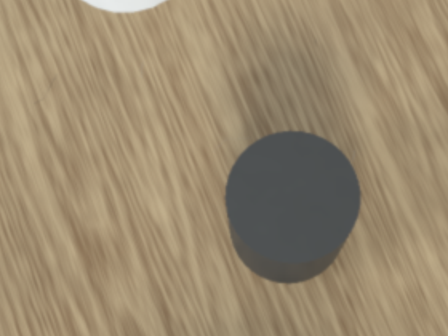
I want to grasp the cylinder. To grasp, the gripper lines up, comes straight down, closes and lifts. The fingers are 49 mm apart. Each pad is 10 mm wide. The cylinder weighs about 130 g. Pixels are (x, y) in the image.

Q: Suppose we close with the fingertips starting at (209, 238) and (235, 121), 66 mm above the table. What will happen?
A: The fingers miss it, and close on air.
